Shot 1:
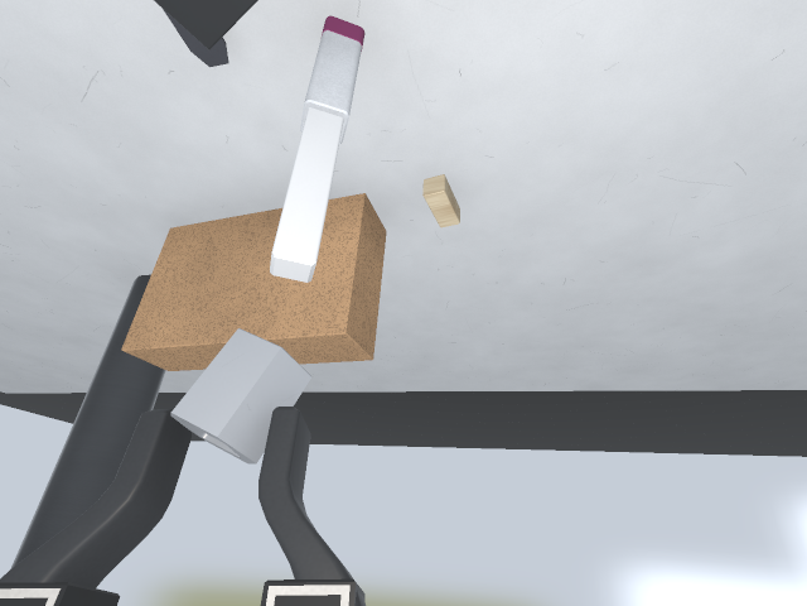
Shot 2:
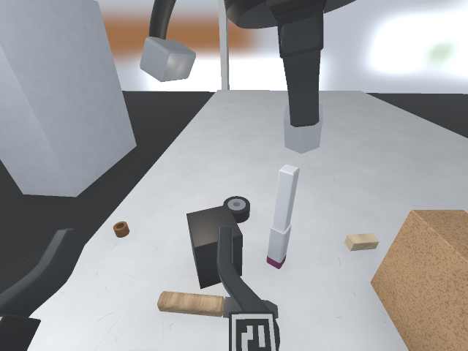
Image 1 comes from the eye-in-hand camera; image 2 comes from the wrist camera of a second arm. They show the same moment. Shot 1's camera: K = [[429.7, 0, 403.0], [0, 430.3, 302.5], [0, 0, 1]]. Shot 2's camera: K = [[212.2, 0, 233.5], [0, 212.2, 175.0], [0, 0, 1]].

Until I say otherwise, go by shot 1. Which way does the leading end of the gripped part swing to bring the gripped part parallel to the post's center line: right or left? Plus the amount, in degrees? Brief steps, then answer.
Leading end at x=271, y=357
20 mm back along its center line: x=226, y=421
If it were straight, that would be at x=255, y=431
The difference has a component of 31.0 px left
At about 4.1 px/mm, that's 31.0 / 4.1 = 7.6 mm
Its tail end leans asin(7.6 / 20) = 22° that way, so its leading end points right
Answer: left, 22°

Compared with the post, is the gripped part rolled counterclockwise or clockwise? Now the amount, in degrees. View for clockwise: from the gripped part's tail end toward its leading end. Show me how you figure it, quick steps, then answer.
Across its leading end, its midline runs from x=235, y=341 to x=309, y=375
Matched to the post, that would run from x=232, y=334 to x=310, y=380
So it's rolled about 21° counterclockwise
Answer: counterclockwise, 21°

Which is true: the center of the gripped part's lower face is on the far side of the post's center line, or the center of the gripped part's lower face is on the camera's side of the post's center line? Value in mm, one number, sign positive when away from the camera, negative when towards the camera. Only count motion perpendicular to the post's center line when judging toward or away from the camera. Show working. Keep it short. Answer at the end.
Shot 1: leading end at x=271, y=357, post at x=291, y=270
Shot 2: leading end at x=302, y=140, post at x=289, y=168
Let g be the gap along the axis, d the offset away from shot 1's camera, and s the offset to the right in shot 1
s ≈ -0.2 mm
In shot 1 it looks 24.9 mm out along the axis: 0.86 g + 0.5 d = 24.9
In shot 2 it looks 5.8 mm across the axis (right is positive): 0.94 d + 0.35 s = 5.8
Solving: g = 25.3 mm, d = 6.2 mm
Answer: 6.2
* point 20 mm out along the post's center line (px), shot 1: x=278, y=332
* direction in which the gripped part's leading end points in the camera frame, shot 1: [0.42, -0.75, 0.51]
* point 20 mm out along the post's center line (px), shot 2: x=293, y=145
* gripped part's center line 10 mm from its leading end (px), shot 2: x=302, y=130
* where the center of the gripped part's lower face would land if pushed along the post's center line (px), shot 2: x=296, y=171
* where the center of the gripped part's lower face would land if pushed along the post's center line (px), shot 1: x=288, y=280

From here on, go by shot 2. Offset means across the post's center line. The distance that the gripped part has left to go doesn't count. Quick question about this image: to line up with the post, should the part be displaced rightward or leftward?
It should be displaced leftward.

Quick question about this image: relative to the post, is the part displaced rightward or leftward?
It's displaced rightward.

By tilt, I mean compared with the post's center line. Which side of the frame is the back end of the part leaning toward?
Left
